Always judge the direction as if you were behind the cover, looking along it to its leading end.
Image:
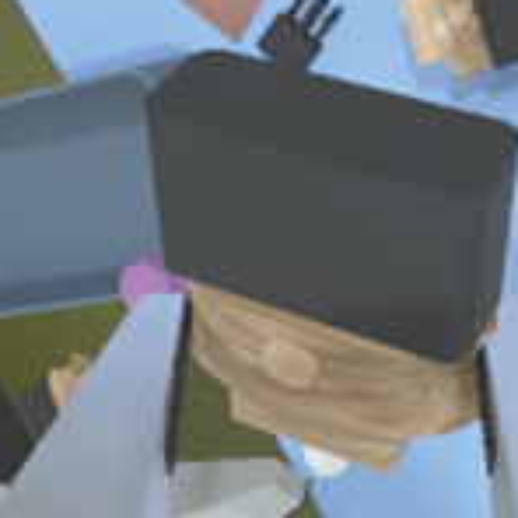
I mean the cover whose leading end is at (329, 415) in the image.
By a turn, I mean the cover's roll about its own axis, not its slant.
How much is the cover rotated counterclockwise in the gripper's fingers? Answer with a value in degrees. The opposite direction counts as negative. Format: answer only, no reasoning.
-26
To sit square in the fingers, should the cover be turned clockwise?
no
